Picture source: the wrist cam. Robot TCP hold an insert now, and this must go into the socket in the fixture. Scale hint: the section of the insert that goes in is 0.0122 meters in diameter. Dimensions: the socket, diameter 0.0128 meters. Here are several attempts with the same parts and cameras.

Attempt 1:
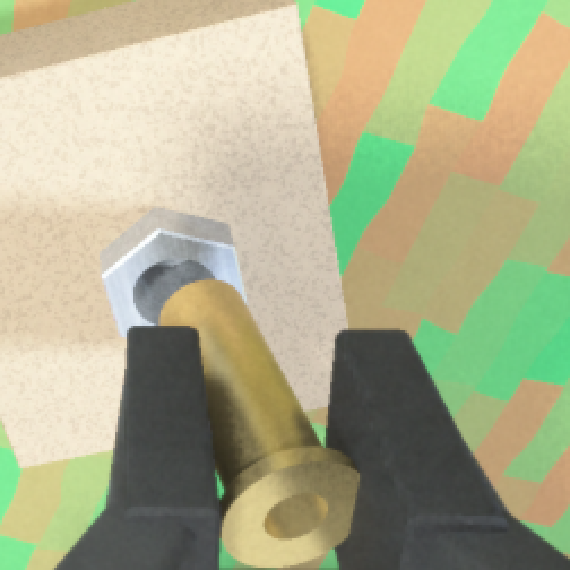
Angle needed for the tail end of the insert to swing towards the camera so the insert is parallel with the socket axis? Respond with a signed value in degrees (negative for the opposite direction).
4.4
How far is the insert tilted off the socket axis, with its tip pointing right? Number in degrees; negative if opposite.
-9.5
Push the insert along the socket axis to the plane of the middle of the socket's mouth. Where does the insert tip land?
(194, 277)
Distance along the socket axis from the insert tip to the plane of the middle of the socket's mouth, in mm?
9.2 mm

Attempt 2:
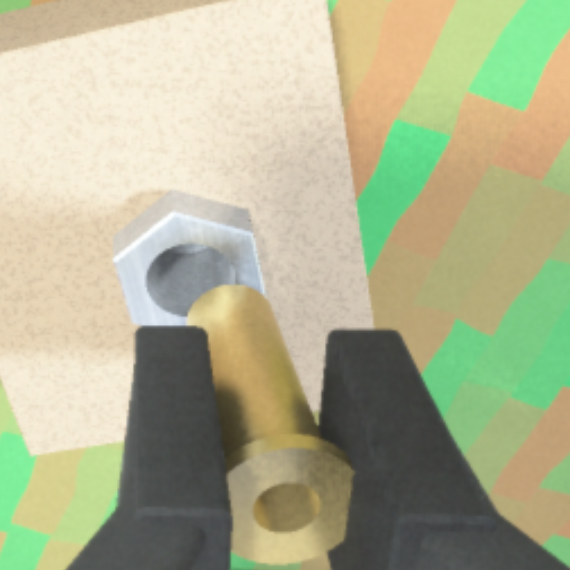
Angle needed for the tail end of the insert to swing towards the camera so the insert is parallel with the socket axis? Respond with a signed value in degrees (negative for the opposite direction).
-1.9
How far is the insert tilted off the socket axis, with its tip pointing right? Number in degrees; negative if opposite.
-5.0
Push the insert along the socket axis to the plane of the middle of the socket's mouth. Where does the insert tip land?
(226, 299)
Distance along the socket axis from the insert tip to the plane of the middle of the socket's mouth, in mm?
5.2 mm

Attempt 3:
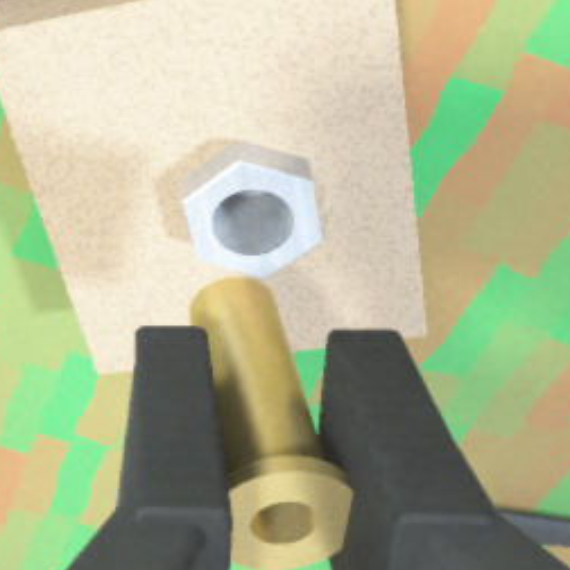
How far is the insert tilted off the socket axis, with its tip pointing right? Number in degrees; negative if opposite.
-7.3
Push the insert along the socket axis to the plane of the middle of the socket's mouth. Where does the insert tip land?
(227, 224)
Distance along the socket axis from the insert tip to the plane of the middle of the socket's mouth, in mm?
20.2 mm

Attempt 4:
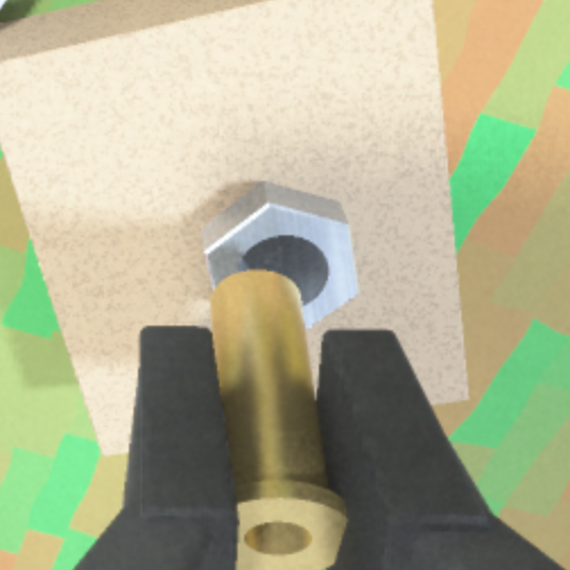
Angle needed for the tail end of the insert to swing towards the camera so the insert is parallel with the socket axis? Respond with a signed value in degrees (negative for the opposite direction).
12.3
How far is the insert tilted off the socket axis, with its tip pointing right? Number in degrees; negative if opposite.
4.8
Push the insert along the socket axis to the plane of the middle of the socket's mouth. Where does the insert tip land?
(250, 279)
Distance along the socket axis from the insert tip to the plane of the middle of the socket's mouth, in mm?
5.1 mm

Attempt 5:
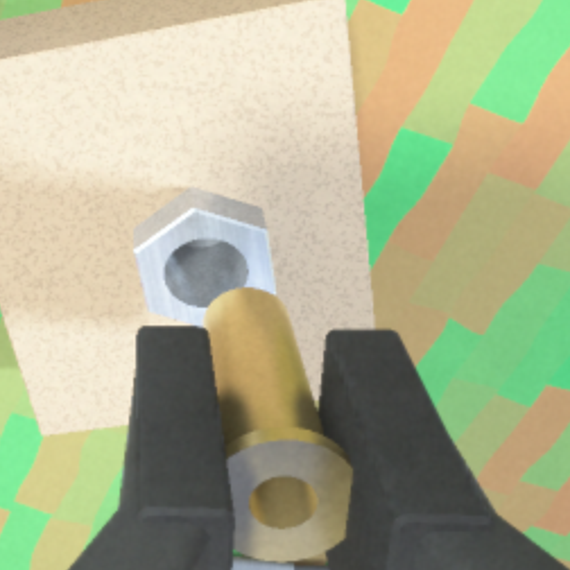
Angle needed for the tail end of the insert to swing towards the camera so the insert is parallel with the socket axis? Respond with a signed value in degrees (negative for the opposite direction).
-5.2
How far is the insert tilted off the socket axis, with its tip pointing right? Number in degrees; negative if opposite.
-1.0
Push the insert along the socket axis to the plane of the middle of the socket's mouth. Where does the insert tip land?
(237, 275)
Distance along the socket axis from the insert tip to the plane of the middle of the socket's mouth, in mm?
12.0 mm

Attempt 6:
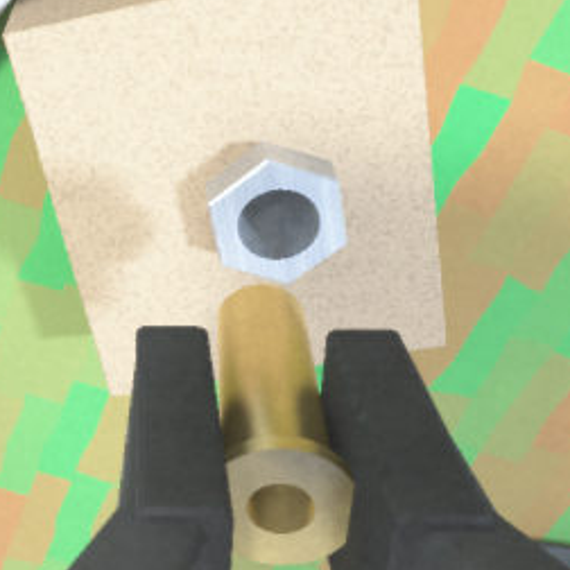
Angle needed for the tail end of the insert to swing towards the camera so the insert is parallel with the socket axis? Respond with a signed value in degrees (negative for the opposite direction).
-2.8
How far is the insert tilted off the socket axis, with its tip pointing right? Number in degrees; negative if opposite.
2.9
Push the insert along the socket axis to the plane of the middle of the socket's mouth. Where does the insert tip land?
(246, 247)
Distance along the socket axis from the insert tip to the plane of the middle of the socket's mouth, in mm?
18.9 mm

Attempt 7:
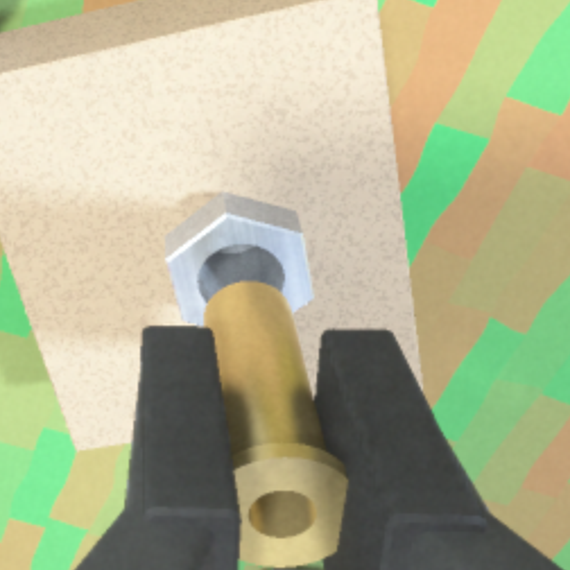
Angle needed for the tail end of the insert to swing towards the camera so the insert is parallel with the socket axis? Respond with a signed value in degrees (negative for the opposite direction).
0.0
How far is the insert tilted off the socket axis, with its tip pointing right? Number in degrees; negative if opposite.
0.0
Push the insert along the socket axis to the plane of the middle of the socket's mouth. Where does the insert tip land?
(240, 280)
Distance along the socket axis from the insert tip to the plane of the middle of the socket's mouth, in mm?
8.9 mm

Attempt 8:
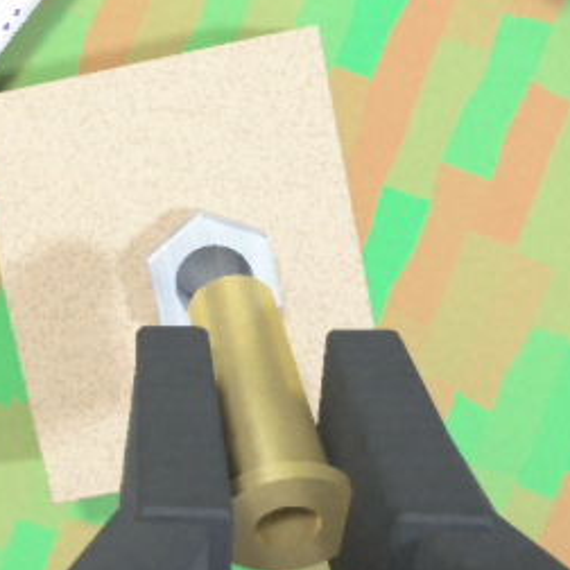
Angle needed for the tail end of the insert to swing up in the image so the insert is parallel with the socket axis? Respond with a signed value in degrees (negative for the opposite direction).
27.3
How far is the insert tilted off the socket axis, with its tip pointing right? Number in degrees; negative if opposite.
-4.3
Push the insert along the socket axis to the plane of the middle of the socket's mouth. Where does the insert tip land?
(215, 273)
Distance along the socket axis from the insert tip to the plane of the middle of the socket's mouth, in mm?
21.1 mm
